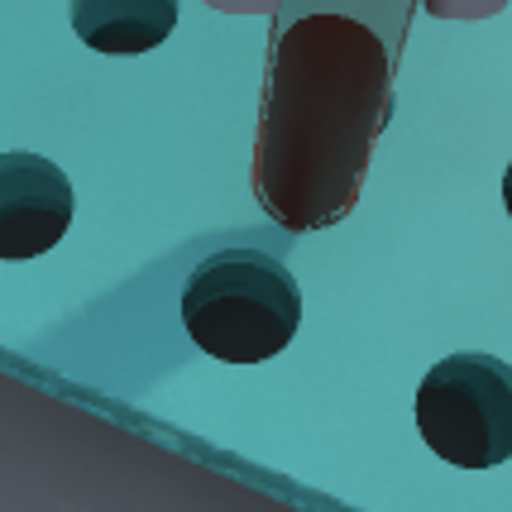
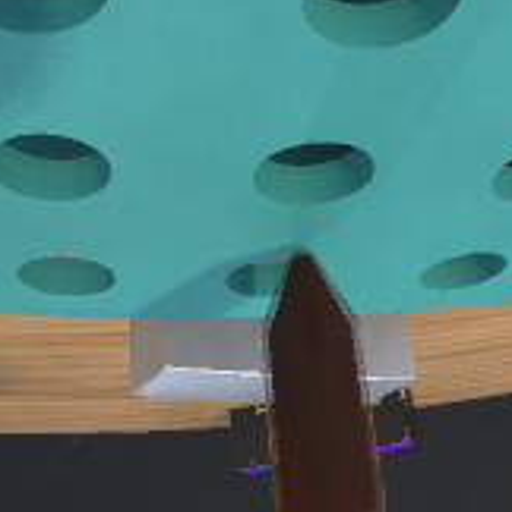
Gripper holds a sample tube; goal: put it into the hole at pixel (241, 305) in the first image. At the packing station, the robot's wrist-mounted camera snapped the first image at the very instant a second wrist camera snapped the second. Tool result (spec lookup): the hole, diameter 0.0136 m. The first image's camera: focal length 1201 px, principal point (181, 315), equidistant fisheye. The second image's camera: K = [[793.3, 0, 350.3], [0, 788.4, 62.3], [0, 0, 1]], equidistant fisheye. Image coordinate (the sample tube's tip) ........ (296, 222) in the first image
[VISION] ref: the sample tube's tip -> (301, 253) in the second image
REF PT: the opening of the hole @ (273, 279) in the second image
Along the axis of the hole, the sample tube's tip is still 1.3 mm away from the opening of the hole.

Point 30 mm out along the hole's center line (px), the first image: (258, 216)
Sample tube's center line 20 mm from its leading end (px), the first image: (315, 135)
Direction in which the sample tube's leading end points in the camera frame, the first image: [-0.01, 0.36, 0.93]
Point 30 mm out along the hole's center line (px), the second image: (297, 489)
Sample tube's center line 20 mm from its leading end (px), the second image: (317, 398)
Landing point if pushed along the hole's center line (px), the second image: (300, 244)
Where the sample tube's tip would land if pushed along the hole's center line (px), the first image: (295, 226)
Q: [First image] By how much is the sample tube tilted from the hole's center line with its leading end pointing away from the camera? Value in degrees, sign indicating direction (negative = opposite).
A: -6
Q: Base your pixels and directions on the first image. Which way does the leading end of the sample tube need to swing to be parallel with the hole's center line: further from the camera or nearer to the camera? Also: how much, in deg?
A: 6 deg further
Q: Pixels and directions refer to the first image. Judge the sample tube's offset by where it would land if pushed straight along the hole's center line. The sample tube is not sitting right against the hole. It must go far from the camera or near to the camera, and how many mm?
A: Near to the camera, by 10.7 mm.
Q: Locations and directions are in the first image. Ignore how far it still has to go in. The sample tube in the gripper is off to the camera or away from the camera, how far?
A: Away from the camera, 10.7 mm.
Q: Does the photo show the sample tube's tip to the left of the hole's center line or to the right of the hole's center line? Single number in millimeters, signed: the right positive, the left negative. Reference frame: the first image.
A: 3.9
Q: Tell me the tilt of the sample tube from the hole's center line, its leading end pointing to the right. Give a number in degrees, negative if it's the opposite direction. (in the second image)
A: 1
